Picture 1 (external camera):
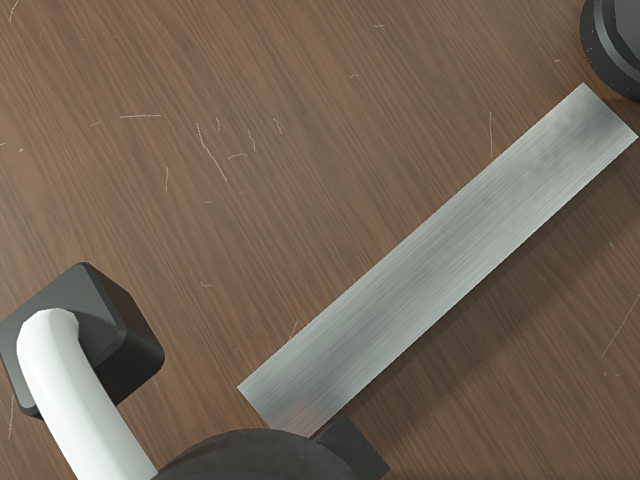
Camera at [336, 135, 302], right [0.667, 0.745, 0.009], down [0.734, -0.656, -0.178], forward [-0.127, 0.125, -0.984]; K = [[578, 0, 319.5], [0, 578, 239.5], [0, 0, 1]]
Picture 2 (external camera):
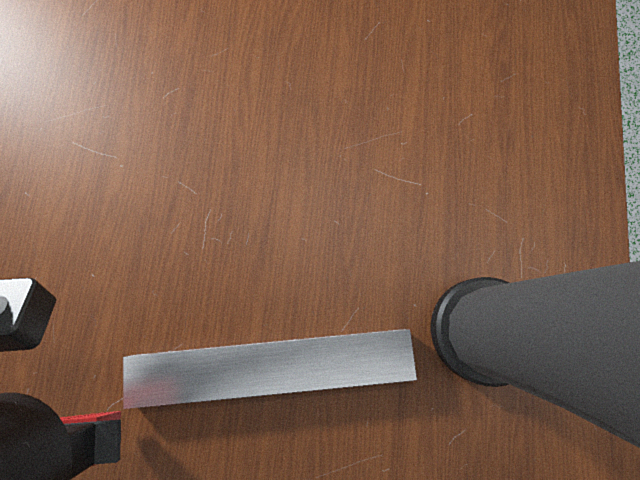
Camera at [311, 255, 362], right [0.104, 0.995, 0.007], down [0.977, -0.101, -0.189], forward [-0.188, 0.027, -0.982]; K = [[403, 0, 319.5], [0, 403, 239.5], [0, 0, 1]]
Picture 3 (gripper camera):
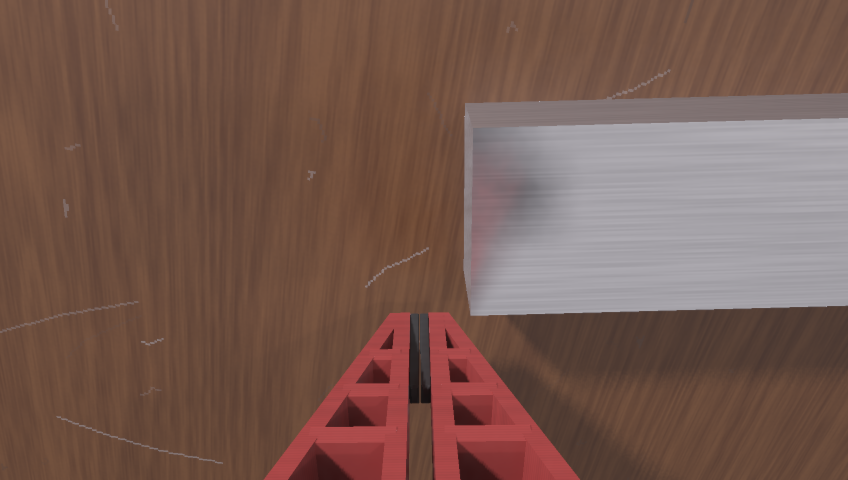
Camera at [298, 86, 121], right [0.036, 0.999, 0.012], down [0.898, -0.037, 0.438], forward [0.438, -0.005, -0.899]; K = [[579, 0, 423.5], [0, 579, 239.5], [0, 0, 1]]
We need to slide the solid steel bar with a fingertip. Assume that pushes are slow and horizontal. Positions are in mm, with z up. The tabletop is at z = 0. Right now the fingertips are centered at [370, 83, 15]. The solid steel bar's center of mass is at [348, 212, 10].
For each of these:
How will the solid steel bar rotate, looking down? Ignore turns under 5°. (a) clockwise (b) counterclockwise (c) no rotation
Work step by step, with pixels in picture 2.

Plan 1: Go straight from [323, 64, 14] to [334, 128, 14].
Center of mass: [271, 367]
Path: [89, 356] to [167, 362]
Looking along the push, its line passes 1 mm right of the center of mass.
That leaves almost no lever to turn it.
Answer: c
